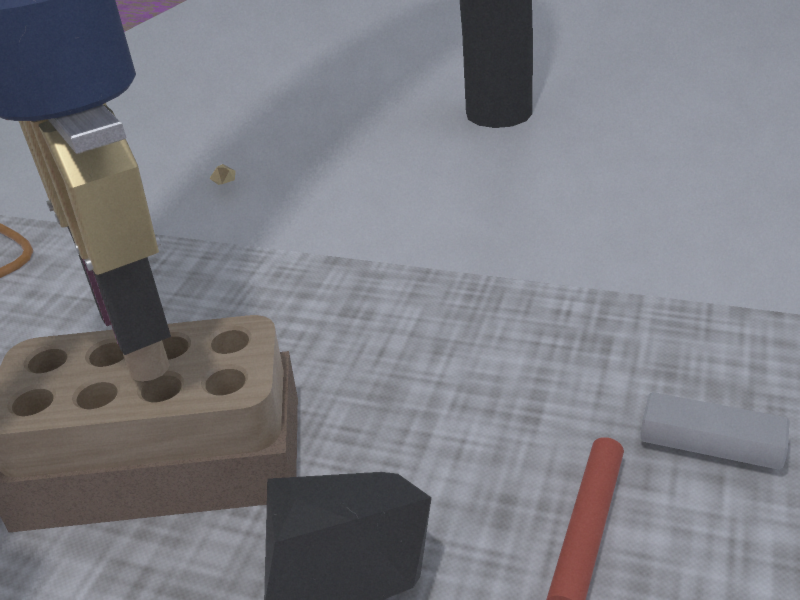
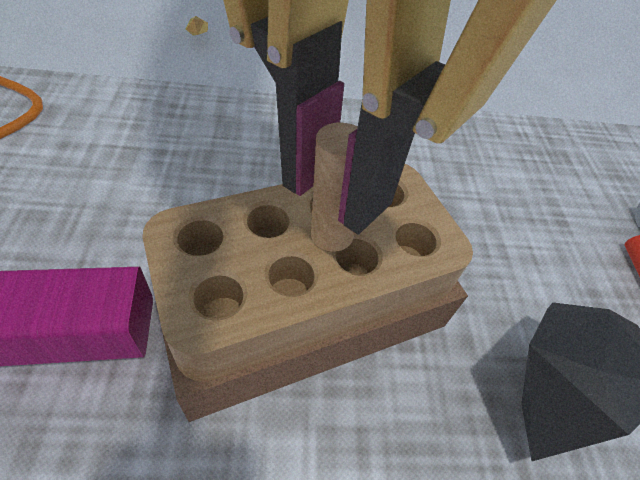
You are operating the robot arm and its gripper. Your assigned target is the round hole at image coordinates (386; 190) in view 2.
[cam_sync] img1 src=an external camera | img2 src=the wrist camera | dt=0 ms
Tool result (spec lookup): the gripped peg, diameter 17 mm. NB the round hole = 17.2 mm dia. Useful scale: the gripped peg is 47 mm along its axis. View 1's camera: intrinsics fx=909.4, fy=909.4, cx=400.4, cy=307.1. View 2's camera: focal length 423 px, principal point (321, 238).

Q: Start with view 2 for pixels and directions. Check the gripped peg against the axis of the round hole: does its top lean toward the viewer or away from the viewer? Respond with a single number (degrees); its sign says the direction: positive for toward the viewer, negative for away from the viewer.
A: -1
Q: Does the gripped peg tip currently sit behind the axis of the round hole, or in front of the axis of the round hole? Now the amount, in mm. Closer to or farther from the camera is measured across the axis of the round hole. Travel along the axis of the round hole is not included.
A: 33.0 mm in front
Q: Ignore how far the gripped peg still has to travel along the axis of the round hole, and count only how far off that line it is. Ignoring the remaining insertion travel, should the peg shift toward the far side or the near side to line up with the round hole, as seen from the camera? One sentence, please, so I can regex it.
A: It should shift toward the far side.
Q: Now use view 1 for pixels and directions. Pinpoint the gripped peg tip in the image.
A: (149, 369)
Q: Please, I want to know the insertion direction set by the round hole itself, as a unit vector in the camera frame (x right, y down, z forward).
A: [0.07, 0.80, 0.60]
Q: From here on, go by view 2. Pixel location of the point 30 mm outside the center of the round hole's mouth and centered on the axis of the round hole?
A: (403, 137)
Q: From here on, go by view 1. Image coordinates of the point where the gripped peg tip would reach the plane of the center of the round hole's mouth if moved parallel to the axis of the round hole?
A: (150, 370)
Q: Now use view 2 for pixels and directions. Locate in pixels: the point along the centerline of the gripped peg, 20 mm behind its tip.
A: (336, 199)
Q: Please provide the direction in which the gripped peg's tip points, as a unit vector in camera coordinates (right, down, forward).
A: [-0.05, 0.64, 0.77]
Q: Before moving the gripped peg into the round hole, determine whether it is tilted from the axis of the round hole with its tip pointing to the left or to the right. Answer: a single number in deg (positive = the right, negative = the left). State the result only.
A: +4
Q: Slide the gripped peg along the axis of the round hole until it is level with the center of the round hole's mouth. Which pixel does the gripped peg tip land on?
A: (331, 235)
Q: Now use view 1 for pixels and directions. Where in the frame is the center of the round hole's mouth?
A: (229, 339)
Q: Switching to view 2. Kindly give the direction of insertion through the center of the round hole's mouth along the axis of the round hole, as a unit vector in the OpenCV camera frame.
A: [-0.11, 0.60, 0.79]
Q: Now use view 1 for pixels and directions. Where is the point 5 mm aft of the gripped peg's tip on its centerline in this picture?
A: (146, 359)
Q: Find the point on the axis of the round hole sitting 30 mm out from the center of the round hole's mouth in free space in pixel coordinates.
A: (216, 285)
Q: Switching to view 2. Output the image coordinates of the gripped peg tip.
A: (332, 234)
